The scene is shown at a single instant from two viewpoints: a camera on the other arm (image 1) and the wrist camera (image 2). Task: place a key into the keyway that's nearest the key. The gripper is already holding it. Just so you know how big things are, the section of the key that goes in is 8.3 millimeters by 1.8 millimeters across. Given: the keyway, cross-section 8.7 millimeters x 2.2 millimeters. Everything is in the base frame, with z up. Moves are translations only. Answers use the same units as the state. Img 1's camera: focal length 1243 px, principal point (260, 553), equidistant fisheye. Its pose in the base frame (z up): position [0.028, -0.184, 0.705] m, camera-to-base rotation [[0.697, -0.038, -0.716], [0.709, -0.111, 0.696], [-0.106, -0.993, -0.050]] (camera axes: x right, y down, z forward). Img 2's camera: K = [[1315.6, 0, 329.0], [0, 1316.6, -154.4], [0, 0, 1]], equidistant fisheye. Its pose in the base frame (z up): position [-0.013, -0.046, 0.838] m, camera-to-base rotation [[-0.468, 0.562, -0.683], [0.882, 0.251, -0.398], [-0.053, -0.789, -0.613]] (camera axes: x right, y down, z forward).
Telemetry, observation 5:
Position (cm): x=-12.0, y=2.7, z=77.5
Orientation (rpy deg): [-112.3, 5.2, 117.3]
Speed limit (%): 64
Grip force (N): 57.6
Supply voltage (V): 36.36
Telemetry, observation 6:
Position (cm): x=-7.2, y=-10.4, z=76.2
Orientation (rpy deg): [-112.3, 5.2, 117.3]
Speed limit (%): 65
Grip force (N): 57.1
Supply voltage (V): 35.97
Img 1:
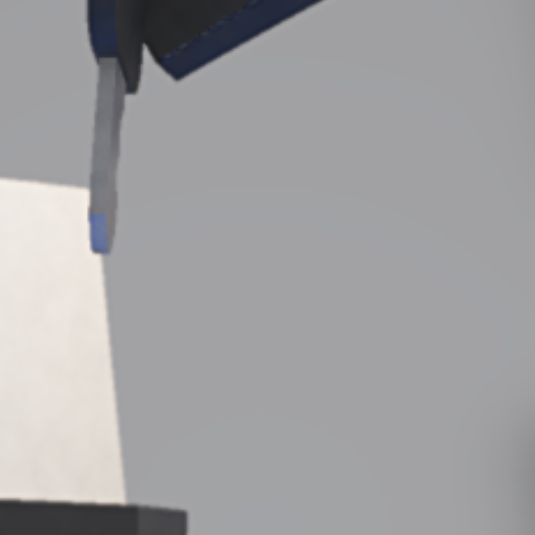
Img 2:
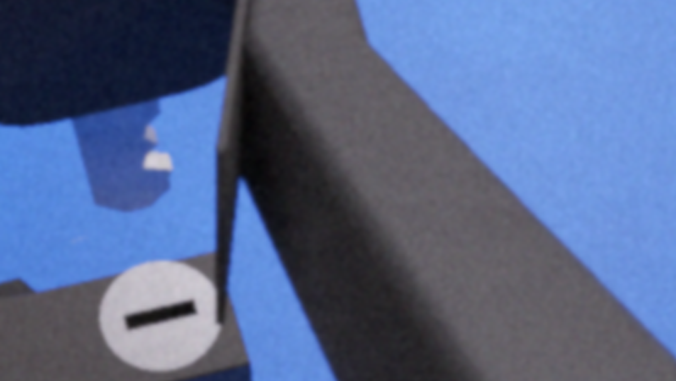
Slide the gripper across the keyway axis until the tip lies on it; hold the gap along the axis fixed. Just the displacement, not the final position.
x=0.1, y=0.1, z=0.0
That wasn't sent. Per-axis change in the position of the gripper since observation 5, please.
x=4.8, y=-13.1, z=-1.3
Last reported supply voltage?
35.97 V
